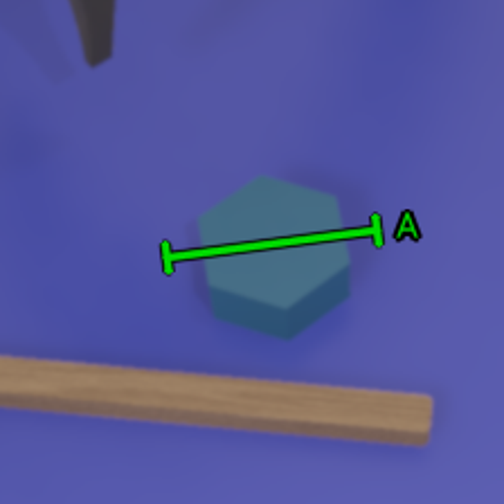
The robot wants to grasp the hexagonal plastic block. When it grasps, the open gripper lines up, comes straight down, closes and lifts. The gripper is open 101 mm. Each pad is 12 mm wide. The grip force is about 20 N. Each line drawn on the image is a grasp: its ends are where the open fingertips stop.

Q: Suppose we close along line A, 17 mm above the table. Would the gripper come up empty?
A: No.
